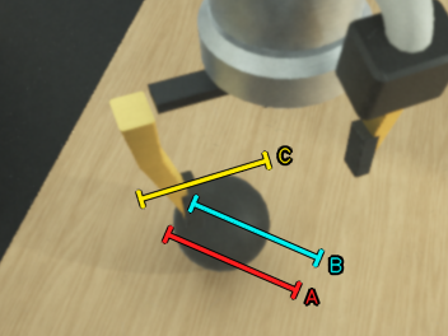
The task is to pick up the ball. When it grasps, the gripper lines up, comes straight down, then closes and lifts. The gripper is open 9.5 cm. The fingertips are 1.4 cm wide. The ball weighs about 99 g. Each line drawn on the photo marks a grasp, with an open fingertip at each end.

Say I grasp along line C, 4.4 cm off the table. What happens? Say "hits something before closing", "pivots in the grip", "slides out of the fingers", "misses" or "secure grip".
slides out of the fingers
